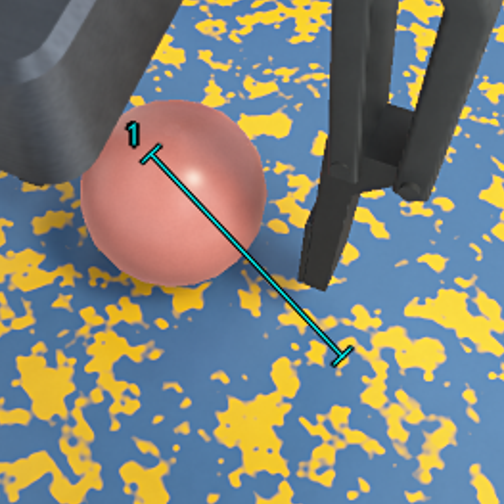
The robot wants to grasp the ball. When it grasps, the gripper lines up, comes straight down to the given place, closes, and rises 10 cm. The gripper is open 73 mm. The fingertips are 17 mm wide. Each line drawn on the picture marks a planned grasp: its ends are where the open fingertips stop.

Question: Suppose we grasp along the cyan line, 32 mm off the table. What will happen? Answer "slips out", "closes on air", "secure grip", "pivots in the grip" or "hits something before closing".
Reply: hits something before closing
